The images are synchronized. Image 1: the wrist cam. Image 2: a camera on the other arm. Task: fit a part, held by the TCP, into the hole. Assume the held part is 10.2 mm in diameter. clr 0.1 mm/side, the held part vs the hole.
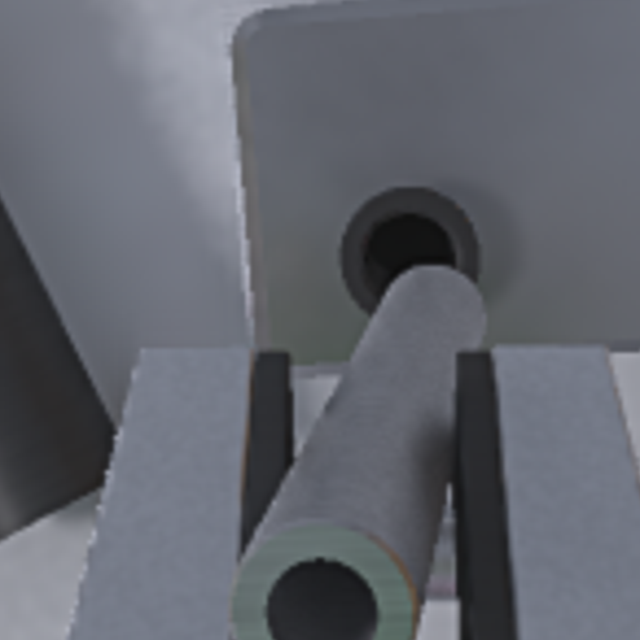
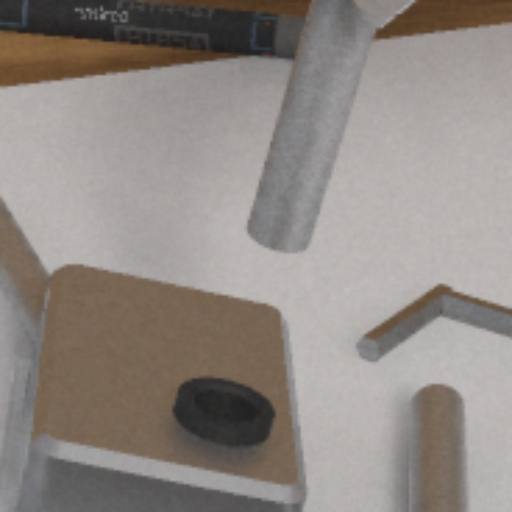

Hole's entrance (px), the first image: x=410, y=259
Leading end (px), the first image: x=433, y=316
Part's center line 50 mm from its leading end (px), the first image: x=379, y=460
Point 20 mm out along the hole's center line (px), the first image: x=414, y=290
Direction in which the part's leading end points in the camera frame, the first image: [0.11, -0.04, 0.99]
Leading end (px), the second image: x=278, y=235
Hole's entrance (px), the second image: x=226, y=402
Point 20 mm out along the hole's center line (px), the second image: x=257, y=292
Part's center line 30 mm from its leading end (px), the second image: x=329, y=63
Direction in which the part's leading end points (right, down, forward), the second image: [-0.24, 0.83, 0.50]
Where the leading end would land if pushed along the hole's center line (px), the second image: x=232, y=399
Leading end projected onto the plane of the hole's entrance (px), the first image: x=424, y=267
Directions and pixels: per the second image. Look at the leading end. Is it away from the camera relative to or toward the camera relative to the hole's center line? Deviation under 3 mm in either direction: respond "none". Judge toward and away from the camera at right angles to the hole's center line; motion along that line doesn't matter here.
none
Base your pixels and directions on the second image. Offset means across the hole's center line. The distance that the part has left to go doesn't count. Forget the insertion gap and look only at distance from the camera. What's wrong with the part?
Too far from the camera.
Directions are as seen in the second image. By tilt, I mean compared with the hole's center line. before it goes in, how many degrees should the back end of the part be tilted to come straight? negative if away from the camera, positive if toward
-6°
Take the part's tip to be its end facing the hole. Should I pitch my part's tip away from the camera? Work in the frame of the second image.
No.
